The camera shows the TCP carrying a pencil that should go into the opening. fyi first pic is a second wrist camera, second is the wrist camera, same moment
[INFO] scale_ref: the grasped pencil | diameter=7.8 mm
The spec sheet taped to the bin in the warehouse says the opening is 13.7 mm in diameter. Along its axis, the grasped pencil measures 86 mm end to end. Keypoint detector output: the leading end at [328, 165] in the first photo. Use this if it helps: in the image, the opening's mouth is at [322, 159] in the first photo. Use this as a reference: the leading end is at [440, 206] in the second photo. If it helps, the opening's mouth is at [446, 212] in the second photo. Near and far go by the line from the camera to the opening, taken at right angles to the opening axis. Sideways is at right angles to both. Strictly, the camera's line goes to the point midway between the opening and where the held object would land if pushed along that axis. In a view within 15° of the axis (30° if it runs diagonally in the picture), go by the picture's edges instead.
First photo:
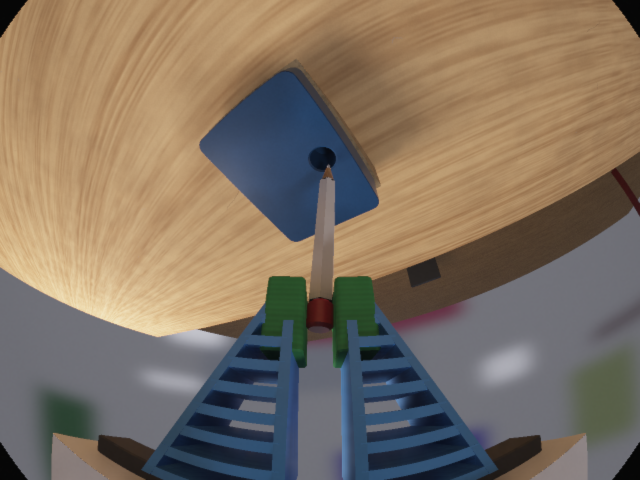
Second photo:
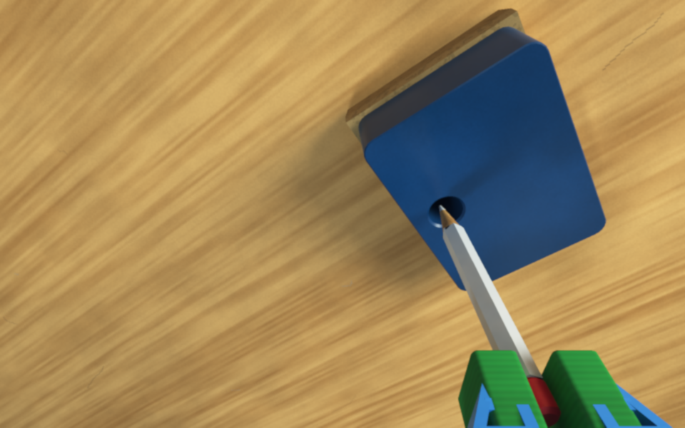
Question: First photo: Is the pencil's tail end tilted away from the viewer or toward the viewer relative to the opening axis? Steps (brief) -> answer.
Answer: If it were straight, the pencil would be seen about 28° from end-on
It's seen about 30° from end-on
Its tail end leans 30 - 28 = 2° away from the viewer, so its leading end points toward the viewer
Final answer: Away
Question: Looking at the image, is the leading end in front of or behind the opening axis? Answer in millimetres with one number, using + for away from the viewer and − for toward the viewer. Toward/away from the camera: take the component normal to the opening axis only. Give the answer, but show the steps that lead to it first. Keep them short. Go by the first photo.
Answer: The first photo: leading end at [328, 165], opening at [322, 159]
The second photo: leading end at [440, 206], opening at [446, 212]
Let g be the gap along the axis, d the offset away from the first photo's camera, and s the offset to the right in the first photo
s ≈ 3.2 mm
In the first photo it looks 2.7 mm out along the axis: 0.44 g + 0.9 d - 0.03 s = 2.7
In the second photo it looks -3.2 mm out along the axis: 0.64 g - 0.66 d - 0.39 s = -3.2
Solving: g = 0.1 mm, d = 3.1 mm
Final answer: 3.1
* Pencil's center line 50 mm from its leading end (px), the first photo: [324, 234]
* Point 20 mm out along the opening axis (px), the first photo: [320, 178]
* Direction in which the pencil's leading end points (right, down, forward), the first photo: [0.06, -0.75, 0.66]
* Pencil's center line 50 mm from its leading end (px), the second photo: [485, 298]
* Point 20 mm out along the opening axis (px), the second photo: [461, 245]
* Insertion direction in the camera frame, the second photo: [-0.06, -0.59, 0.81]
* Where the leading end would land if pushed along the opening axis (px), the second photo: [440, 205]
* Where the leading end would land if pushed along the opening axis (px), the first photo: [328, 164]
